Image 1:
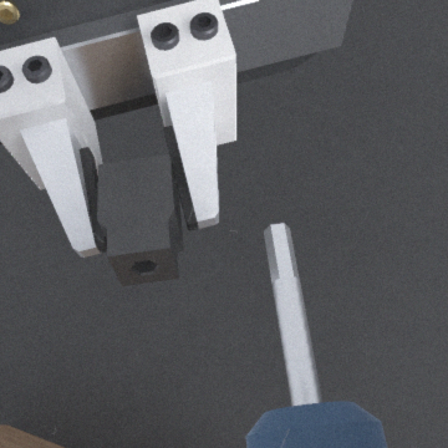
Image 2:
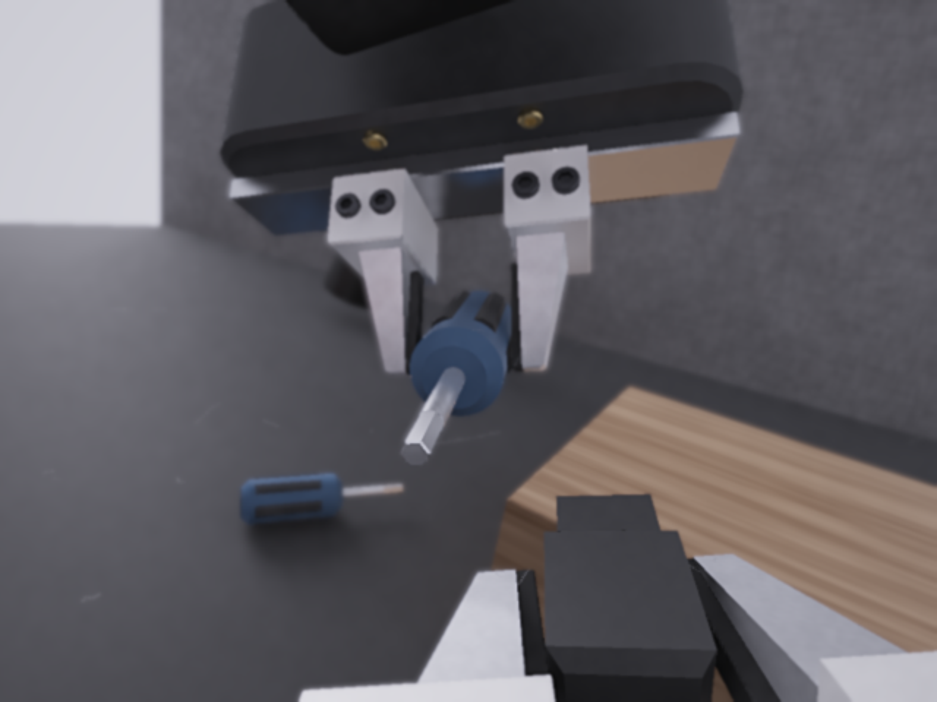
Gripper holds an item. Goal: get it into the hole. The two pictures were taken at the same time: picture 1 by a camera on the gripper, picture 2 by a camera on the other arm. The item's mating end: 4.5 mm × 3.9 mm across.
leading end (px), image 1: (276, 228)
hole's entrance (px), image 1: (144, 268)
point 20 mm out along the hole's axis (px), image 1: (148, 363)
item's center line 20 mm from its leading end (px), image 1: (296, 341)
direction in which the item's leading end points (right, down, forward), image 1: [-0.09, -0.93, 0.35]
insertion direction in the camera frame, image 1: [-0.09, -0.87, 0.48]
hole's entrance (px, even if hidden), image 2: (603, 527)
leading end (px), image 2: (414, 454)
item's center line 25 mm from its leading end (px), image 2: (448, 388)
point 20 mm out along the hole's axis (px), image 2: (590, 441)
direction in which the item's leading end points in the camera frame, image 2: [-0.15, 0.30, -0.94]
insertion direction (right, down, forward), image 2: [-0.12, 0.43, -0.90]
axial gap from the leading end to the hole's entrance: 3 mm
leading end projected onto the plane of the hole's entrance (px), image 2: (410, 467)
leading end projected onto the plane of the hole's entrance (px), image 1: (273, 214)
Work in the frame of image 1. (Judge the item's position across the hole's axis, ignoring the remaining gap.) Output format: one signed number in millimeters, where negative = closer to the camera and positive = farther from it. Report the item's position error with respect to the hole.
-12
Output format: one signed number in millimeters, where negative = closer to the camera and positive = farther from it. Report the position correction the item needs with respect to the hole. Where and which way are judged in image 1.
12
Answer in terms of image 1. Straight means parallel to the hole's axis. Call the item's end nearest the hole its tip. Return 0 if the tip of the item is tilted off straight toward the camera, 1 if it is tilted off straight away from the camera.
0
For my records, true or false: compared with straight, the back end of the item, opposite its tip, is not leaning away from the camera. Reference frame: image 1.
False
